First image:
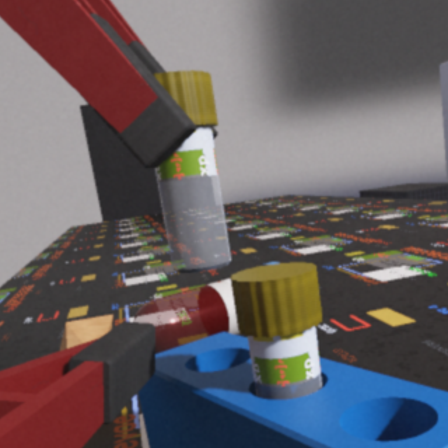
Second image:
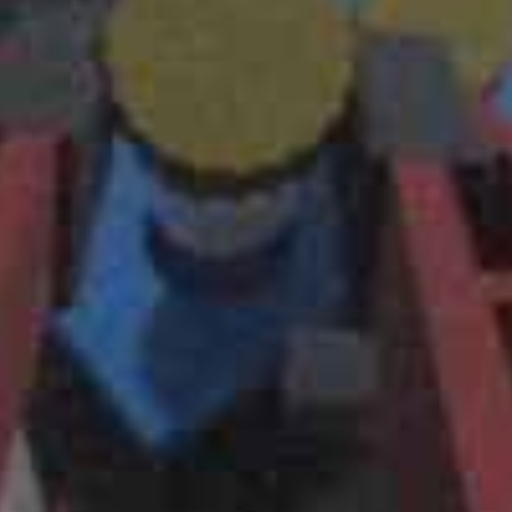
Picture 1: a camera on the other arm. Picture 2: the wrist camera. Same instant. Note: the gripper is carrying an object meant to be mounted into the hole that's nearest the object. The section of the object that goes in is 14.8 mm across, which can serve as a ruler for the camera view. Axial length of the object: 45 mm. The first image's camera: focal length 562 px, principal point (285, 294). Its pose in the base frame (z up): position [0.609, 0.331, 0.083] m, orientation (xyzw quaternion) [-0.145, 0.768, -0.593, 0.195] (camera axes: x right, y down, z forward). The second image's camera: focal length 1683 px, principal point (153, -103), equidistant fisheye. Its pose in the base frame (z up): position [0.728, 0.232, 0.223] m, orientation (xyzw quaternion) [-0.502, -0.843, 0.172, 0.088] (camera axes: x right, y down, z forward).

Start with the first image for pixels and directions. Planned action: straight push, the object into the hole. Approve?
Yes. It's lined up and straight, so guide it straight in.
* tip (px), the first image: (202, 267)
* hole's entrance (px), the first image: (218, 359)
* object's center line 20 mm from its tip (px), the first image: (189, 187)
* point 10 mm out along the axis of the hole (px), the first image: (212, 322)
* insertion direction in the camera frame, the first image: [0.13, 0.97, 0.22]
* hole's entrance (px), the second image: (219, 228)
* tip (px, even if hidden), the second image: (221, 183)
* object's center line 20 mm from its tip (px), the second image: (225, 134)
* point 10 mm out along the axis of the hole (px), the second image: (220, 210)
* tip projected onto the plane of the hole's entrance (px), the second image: (218, 230)
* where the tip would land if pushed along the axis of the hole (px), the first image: (217, 359)
